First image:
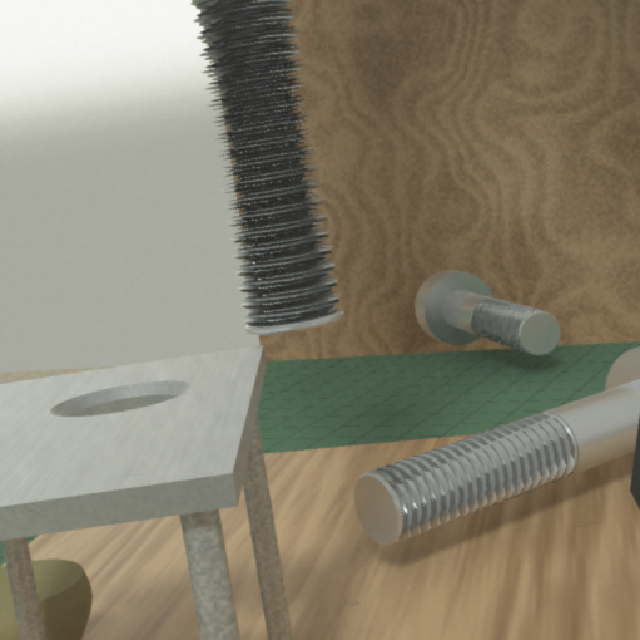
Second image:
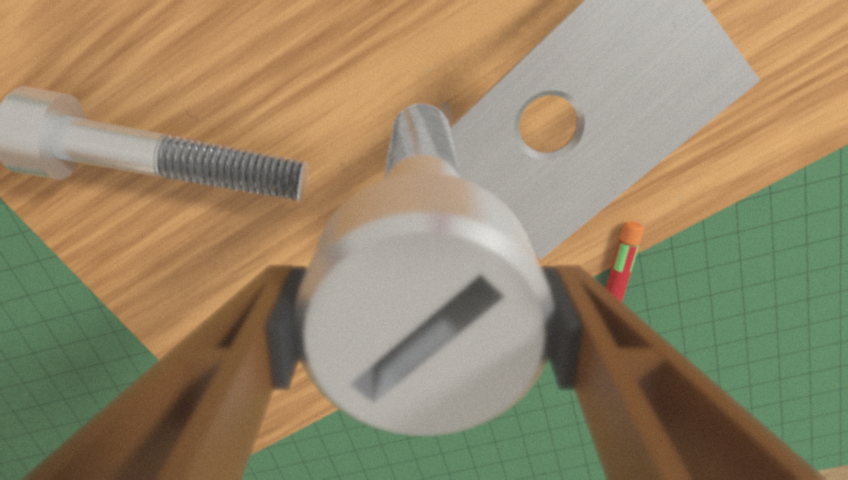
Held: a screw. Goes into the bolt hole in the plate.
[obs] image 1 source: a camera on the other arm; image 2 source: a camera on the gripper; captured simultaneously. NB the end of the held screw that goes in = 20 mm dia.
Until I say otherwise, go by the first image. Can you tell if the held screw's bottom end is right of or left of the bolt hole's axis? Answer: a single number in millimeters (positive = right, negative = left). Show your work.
Tip at (294, 324), bolt hole at (121, 398)
Gap along the axis ≈ 3.5 mm
Pushed straight in, it lands at (297, 341)
Its miss has a component of 182.0 px right
Scale that way ≈ 5.47 px/mm
Offset = 182.0 / 5.47 = 33.3 mm
Answer: 33.3

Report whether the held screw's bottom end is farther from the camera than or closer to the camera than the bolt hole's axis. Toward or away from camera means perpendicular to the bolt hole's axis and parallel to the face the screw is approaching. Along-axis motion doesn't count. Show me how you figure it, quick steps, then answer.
The first image: tip at (294, 324), bolt hole at (121, 398)
The second image: tip at (421, 131), bolt hole at (549, 126)
Let g be the gap along the axis, d the offset away from the first image's camera, and s the offset to the right in the first image
s ≈ 33.3 mm
In the first image it looks 8.0 mm out along the axis: 0.98 g + 0.18 d - 0.01 s = 8.0
In the second image it looks -32.7 mm across the axis (right is positive): -0.99 d - 0.12 s = -32.7
Solving: g = 3.2 mm, d = 29.0 mm
Answer: Farther

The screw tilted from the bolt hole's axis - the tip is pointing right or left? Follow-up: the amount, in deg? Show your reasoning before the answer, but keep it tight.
Tip at (294, 324)
50 mm back along its center line: (253, 66)
If it were straight, that would be at (254, 66)
The difference has a component of 1.6 px left
At about 5.26 px/mm, that's 1.6 / 5.26 = 0.3 mm
Its tail end leans asin(0.3 / 50) = 0° that way
Answer: 0 degrees
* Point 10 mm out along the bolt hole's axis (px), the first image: (111, 340)
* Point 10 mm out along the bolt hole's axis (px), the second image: (555, 133)
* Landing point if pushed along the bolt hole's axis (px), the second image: (421, 129)
